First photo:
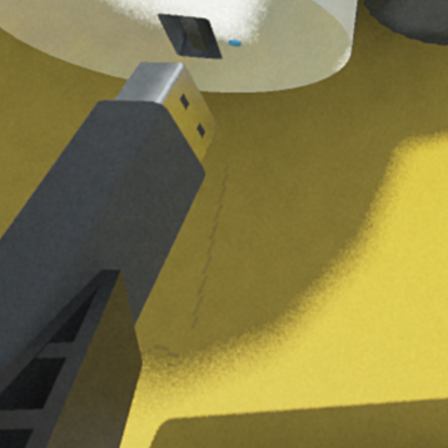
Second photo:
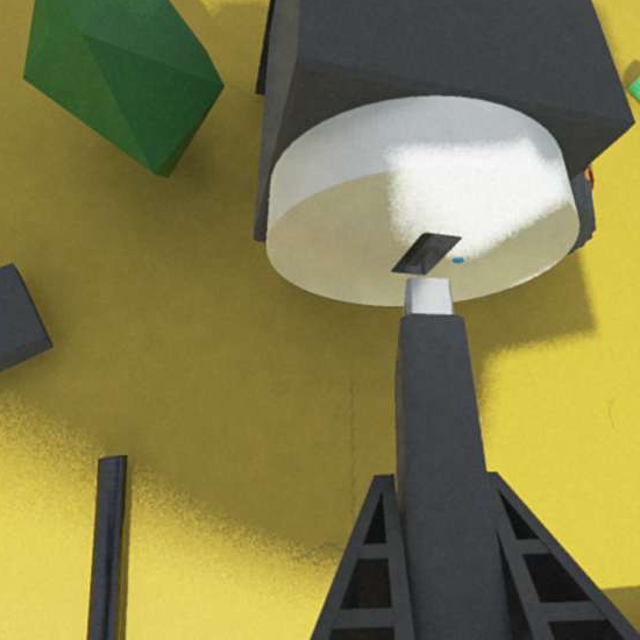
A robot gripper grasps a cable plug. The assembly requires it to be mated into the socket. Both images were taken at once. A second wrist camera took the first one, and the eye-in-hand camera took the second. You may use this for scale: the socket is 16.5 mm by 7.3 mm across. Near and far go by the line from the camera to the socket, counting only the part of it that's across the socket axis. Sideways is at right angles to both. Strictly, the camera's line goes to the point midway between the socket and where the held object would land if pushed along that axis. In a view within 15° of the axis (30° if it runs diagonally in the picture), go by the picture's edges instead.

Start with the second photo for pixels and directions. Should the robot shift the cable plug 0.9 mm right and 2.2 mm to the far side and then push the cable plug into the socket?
No. That move goes the wrong way. Tilt the cable plug's rear end 19.6 deg to the far side, pivoting on its tip. Turn it 15.7 deg clockwise, as seen from its rear end. Move the cable plug 0.9 mm right and 2.2 mm to the near side. Then slide it straight in.
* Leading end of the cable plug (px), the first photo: [181, 95]
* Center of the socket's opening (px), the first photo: [192, 38]
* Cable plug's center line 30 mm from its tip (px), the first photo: [66, 295]
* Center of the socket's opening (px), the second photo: [424, 255]
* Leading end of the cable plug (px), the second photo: [423, 309]
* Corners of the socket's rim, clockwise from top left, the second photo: [423, 231], [464, 236], [425, 275], [389, 272]
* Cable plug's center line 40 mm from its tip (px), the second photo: [445, 588]
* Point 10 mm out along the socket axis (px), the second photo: [429, 310]
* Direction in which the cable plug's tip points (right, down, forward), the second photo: [0.03, -0.66, 0.75]
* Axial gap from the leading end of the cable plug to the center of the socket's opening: 9.0 mm
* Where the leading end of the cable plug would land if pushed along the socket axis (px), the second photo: [419, 261]
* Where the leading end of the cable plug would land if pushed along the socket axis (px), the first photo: [195, 44]

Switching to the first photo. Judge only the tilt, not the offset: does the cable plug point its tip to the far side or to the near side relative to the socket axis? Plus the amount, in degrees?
Far side, 15.4 deg

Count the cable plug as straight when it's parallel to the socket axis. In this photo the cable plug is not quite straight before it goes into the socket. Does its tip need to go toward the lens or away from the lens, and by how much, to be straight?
Toward the lens, 15.4°
